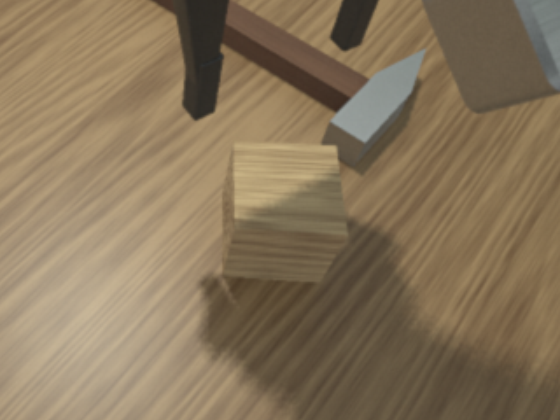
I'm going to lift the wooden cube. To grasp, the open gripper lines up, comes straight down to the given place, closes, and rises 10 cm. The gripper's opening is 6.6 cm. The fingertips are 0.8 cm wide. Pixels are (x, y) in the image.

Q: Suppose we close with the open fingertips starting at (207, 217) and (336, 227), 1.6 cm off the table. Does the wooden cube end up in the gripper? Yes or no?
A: Yes
